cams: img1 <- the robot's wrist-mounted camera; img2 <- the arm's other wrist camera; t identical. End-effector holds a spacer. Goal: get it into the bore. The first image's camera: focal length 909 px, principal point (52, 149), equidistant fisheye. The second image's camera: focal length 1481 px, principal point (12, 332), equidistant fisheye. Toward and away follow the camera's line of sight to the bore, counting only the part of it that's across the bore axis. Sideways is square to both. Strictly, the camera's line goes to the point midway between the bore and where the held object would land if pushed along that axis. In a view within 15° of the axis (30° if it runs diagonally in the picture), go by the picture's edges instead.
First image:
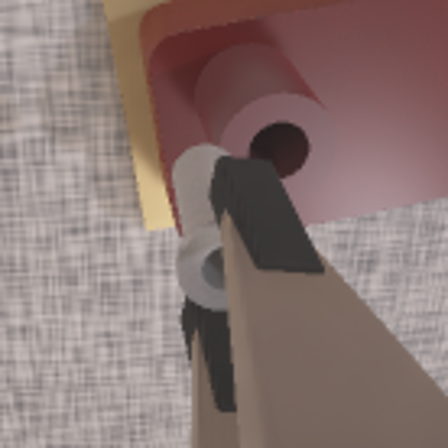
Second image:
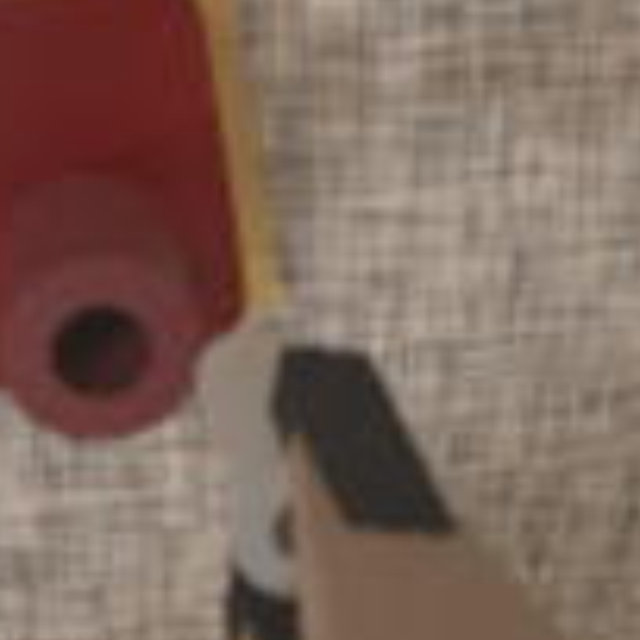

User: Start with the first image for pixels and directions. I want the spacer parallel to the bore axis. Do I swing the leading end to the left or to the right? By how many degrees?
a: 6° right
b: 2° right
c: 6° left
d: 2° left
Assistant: d
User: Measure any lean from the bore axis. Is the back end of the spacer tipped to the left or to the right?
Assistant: left
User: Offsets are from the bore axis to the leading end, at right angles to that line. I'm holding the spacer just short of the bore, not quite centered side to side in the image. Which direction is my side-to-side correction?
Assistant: Rightward.
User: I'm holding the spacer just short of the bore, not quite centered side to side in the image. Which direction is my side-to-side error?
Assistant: Leftward.
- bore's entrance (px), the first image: (279, 151)
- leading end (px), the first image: (204, 173)
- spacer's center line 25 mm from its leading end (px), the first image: (221, 240)
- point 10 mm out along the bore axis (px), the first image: (291, 173)
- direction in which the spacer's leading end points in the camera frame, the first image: [0.03, -0.43, 0.90]
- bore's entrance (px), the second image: (101, 353)
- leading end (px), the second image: (247, 375)
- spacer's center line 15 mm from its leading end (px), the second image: (274, 436)
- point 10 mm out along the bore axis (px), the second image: (107, 391)
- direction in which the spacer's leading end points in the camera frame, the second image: [-0.06, -0.42, 0.90]
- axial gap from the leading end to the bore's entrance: 8 mm
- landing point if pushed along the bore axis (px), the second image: (237, 346)
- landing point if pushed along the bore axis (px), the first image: (197, 155)
